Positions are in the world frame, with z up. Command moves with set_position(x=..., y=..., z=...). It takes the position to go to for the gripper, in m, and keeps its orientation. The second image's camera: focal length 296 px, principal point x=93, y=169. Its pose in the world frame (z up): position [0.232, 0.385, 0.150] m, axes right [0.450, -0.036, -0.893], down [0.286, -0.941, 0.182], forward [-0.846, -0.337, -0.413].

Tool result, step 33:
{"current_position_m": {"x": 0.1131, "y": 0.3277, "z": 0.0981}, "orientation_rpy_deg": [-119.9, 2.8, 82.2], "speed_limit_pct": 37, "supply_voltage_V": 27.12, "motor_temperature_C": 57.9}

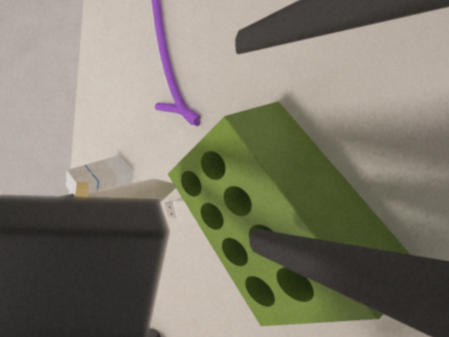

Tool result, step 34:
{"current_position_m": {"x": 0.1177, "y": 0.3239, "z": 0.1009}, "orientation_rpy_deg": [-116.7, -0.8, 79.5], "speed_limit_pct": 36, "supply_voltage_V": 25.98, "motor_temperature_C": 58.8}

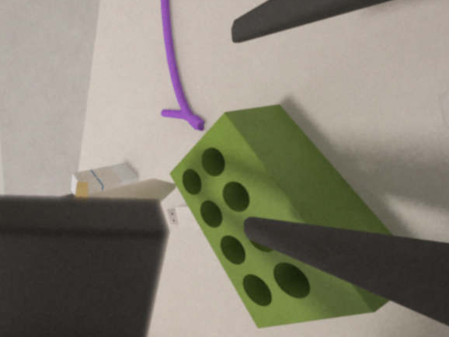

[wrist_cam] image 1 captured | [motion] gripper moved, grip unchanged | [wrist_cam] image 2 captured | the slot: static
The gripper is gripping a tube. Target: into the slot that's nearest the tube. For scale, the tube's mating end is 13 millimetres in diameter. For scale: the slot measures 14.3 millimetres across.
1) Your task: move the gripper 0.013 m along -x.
set_position(x=0.1047, y=0.3239, z=0.1009)
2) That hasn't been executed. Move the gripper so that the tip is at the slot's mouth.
set_position(x=0.1181, y=0.3238, z=0.0892)
